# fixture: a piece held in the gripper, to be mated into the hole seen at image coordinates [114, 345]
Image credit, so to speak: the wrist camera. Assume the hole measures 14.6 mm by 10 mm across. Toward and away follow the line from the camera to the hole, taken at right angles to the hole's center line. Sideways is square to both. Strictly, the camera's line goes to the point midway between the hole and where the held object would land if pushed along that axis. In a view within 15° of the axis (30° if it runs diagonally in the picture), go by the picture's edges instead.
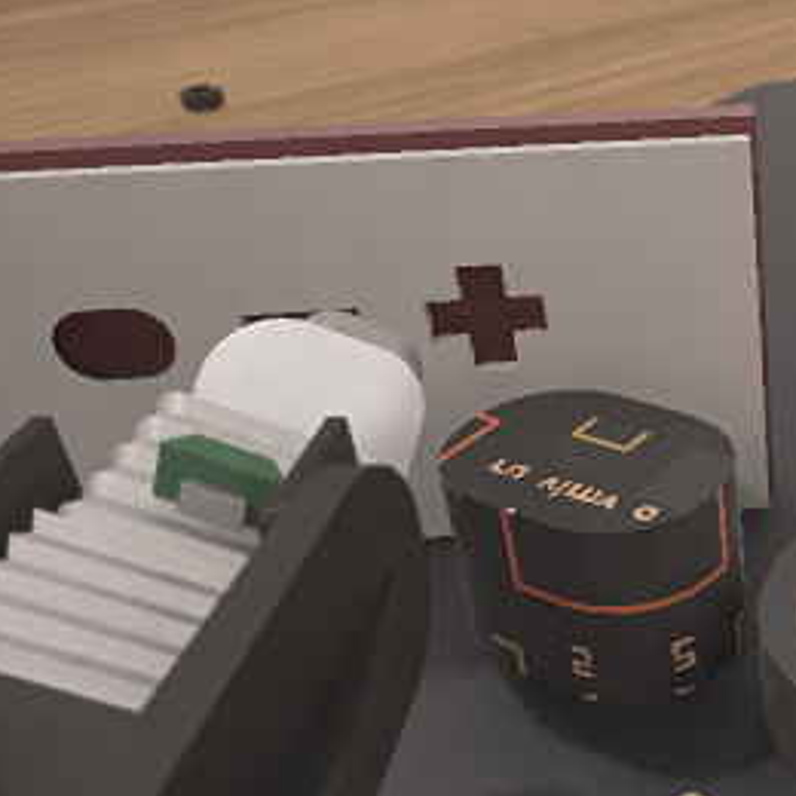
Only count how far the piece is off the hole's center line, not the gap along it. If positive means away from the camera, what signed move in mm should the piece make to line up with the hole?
+31.8 mm

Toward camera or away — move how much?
31.8 mm away from the camera.

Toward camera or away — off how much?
31.8 mm toward the camera.

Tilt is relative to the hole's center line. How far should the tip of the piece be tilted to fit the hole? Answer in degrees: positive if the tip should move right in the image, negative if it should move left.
-7°

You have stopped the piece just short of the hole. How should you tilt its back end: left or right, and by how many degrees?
Right, 7°

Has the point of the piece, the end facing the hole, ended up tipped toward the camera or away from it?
Toward the camera

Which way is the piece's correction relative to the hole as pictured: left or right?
Left

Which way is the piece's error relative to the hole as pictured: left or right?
Right

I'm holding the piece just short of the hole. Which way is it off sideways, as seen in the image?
Right.

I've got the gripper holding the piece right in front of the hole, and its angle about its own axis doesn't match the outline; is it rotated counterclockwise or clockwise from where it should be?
It's rotated 24° clockwise from where it should be.

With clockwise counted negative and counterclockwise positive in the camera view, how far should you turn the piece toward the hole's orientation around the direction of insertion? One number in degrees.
+24°

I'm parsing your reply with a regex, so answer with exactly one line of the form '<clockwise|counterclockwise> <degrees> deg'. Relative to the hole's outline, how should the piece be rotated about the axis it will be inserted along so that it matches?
counterclockwise 24 deg

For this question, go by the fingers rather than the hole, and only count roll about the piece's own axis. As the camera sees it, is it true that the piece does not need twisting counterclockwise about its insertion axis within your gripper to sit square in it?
No

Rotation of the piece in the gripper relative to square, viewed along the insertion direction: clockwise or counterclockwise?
Clockwise
